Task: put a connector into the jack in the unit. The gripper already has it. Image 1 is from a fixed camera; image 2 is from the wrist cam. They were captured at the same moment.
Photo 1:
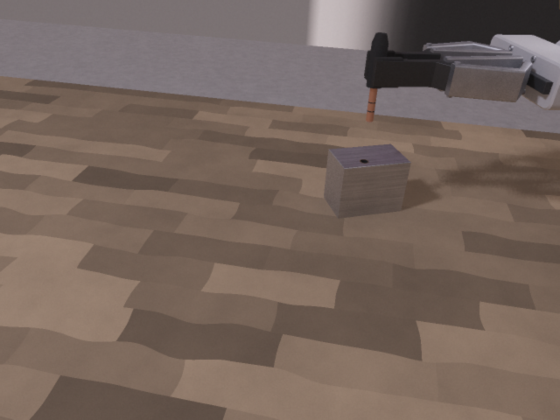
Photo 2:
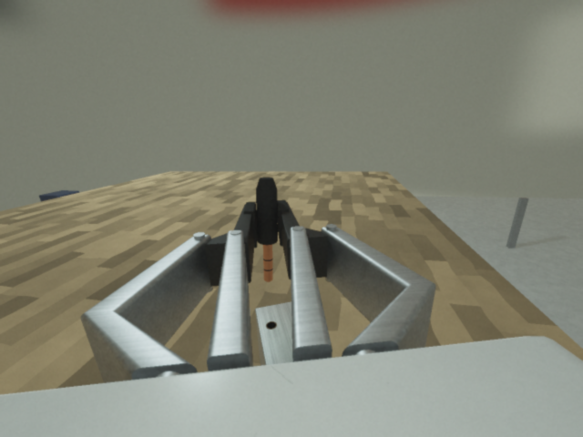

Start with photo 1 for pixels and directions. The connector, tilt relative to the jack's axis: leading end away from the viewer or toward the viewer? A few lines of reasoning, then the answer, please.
If it were straight, the connector would be seen about 69° from end-on
It's seen about 71° from end-on
Its back end leans 71 - 69 = 2° away from the viewer, so its leading end points toward the viewer
Answer: Toward

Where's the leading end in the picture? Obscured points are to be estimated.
[369, 121]

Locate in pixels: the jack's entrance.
[364, 161]

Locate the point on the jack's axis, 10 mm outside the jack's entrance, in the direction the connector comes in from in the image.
[365, 151]

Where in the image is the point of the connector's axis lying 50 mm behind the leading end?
[377, 61]

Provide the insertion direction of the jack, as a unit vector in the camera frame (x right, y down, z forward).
[-0.04, 0.84, 0.54]

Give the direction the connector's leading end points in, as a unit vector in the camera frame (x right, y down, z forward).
[-0.04, 0.86, 0.51]

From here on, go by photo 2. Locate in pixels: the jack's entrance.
[271, 325]

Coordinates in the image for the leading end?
[268, 280]

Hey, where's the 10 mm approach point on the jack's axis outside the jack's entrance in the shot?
[270, 314]

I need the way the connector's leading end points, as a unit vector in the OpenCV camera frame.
[-0.01, 0.95, 0.32]

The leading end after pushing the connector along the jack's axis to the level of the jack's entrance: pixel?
[271, 324]

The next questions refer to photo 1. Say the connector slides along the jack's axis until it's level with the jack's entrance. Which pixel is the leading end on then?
[363, 161]
